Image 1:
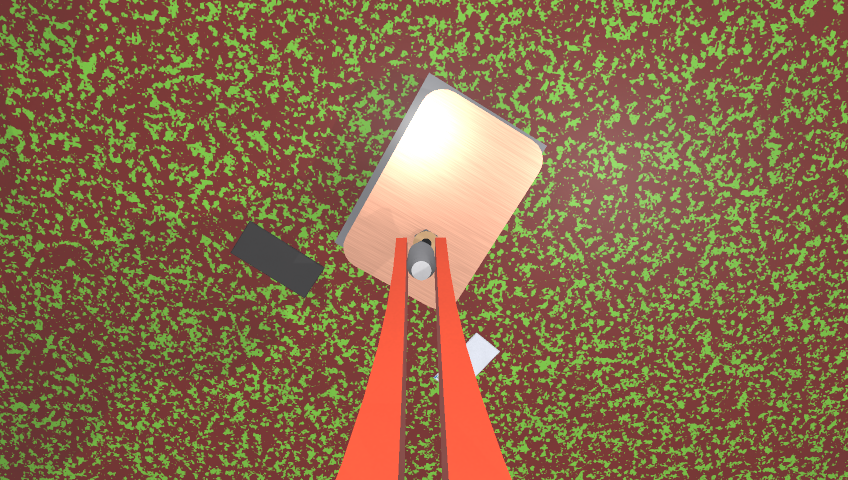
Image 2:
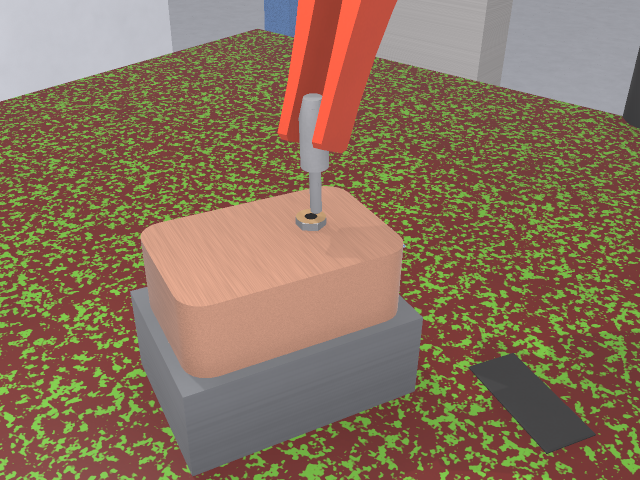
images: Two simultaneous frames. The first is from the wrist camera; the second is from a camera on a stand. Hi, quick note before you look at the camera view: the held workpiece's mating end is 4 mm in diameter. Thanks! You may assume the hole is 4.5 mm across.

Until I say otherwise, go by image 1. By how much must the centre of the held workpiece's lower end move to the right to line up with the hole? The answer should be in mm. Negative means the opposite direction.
1.9
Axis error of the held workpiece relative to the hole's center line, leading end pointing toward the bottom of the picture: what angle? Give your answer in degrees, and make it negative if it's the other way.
4
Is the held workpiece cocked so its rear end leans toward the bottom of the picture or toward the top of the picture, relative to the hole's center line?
up
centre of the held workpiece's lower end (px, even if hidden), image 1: x=421, y=245
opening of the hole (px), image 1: x=426, y=243
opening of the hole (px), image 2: x=310, y=216
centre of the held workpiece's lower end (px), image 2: x=316, y=211
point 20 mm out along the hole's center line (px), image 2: x=311, y=163
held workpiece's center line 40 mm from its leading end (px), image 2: x=313, y=103
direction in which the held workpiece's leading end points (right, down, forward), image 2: [0.02, 0.82, 0.57]
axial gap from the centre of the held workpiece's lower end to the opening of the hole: 2.2 mm
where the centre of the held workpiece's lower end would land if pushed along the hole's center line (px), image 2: x=316, y=217
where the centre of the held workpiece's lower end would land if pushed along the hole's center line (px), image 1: x=421, y=244
